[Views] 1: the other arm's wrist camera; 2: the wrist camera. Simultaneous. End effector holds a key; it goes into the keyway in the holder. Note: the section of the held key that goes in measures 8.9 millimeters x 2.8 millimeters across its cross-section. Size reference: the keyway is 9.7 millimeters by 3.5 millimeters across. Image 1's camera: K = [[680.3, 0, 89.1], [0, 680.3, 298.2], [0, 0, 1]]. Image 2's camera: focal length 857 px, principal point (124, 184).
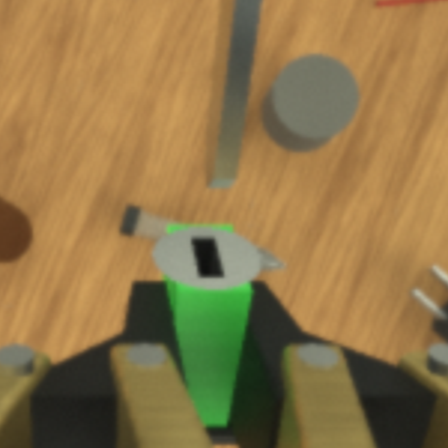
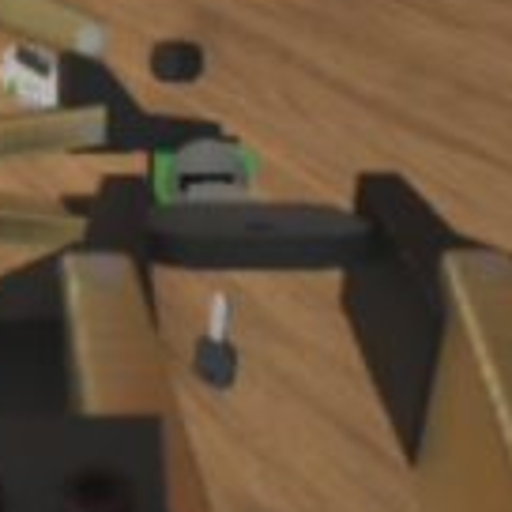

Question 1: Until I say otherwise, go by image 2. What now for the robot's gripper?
It's lined up and straight, so guide it straight in.
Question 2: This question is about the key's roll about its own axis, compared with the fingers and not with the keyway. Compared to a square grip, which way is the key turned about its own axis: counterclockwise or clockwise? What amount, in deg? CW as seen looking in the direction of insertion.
0 degrees
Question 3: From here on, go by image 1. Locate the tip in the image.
(216, 183)
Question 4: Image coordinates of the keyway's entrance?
(207, 256)
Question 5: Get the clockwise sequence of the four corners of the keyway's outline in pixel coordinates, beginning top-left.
(190, 237), (214, 237), (225, 277), (198, 277)
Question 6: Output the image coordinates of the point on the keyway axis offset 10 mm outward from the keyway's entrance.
(215, 192)
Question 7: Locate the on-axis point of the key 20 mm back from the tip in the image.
(236, 20)
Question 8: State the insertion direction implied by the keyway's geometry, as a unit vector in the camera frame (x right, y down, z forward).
[0.00, 0.78, 0.62]
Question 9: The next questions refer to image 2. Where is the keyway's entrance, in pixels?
(206, 182)
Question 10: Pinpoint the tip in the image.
(214, 191)
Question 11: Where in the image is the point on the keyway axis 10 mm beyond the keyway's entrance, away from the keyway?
(213, 190)
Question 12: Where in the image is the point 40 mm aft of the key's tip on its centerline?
(254, 236)
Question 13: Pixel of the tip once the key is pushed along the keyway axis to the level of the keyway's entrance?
(206, 182)
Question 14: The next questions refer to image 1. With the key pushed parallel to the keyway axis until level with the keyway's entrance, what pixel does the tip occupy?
(207, 256)
